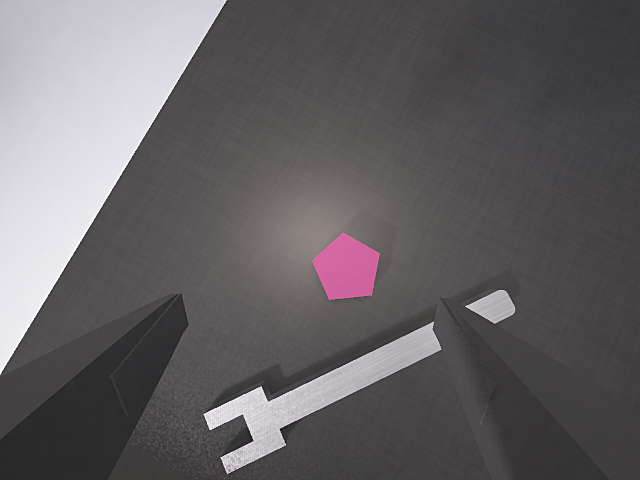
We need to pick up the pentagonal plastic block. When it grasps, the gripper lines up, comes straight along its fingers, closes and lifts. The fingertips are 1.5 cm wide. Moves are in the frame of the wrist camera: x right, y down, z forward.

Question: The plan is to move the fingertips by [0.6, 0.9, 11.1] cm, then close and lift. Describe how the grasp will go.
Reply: It's held firmly, and lifts cleanly.
